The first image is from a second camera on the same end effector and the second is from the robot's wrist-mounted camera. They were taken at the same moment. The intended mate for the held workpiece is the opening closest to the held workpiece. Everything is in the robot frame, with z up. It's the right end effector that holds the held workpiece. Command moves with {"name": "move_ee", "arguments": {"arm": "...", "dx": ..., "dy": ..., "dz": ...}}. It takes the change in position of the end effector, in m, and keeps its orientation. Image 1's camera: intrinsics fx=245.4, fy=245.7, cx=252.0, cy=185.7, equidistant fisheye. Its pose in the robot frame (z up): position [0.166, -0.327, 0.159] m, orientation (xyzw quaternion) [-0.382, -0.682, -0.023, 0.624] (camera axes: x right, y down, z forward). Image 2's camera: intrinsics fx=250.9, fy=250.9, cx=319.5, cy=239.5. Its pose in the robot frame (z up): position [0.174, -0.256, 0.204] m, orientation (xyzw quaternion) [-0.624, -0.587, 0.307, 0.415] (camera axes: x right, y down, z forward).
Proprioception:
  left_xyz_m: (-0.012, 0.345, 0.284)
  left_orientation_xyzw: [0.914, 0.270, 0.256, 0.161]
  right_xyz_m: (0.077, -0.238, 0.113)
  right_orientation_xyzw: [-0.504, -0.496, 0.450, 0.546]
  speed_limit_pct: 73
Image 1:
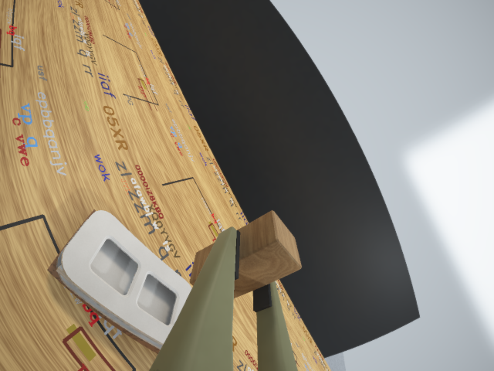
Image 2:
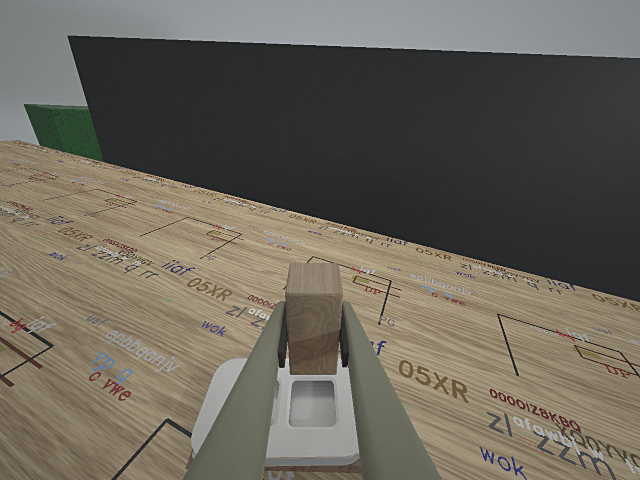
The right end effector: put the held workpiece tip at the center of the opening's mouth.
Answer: {"name": "move_ee", "arguments": {"arm": "right", "dx": 0.001, "dy": 0.003, "dz": -0.042}}
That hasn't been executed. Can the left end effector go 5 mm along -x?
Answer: {"name": "move_ee", "arguments": {"arm": "left", "dx": -0.005, "dy": 0.000, "dz": 0.000}}
